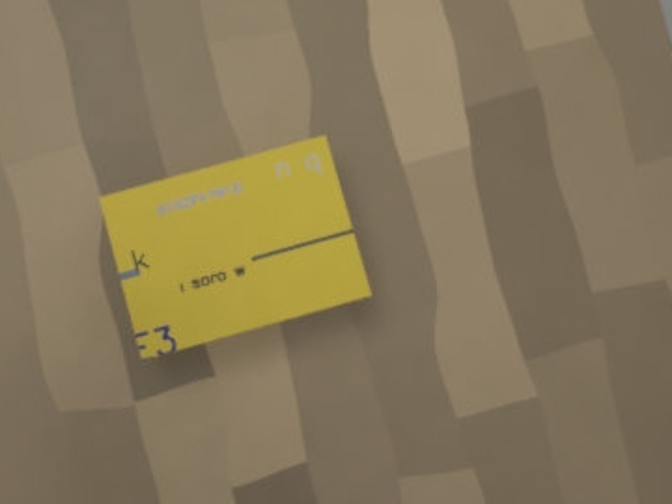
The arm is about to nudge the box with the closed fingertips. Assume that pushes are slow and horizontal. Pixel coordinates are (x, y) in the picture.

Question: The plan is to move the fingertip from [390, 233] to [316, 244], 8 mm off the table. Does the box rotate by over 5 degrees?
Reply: No
